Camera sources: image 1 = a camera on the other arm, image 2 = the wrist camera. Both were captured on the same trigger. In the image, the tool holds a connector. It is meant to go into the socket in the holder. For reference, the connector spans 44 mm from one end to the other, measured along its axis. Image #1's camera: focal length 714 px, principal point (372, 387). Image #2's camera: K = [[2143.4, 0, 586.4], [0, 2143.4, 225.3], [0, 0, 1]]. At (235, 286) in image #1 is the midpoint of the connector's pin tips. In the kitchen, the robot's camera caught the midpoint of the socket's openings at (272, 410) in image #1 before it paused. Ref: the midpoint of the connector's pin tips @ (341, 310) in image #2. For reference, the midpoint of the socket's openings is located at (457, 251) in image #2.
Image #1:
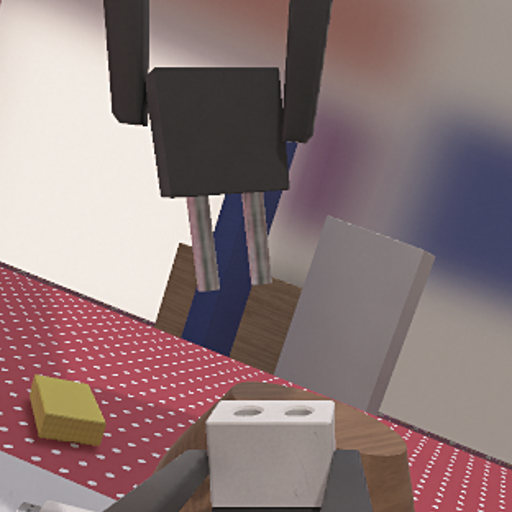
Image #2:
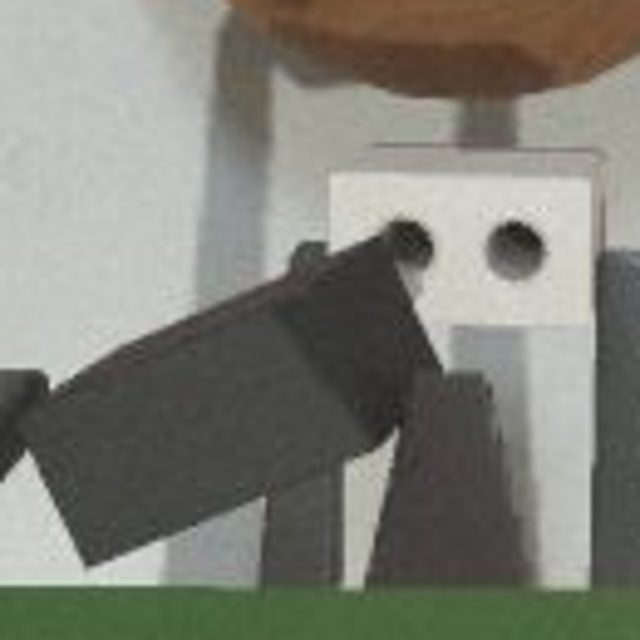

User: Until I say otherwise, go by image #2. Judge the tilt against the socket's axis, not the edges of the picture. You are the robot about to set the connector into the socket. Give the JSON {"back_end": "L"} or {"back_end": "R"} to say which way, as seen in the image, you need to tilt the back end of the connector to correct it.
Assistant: {"back_end": "R"}
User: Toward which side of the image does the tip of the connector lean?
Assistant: Right
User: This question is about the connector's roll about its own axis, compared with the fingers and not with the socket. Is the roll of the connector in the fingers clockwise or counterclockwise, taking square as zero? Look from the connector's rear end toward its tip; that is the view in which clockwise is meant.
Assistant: counterclockwise
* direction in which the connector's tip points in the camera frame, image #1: [0.06, 0.96, 0.29]
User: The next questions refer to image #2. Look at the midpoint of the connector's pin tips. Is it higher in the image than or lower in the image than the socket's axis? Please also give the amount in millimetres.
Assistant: lower, 0.4 mm
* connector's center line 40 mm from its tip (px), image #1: (213, 93)
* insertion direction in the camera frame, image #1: [0.00, 0.96, 0.29]
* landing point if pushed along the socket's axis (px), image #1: (242, 411)
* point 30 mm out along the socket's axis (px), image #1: (267, 283)
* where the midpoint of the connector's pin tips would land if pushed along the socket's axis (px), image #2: (393, 253)
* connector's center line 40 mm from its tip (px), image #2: (209, 418)
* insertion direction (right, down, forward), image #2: [0.08, -0.17, 0.98]
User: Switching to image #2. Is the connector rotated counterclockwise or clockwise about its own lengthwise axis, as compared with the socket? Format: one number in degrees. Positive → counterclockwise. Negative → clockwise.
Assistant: 25
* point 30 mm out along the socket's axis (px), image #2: (413, 308)
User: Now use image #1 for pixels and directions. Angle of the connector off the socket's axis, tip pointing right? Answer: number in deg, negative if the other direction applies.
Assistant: 3
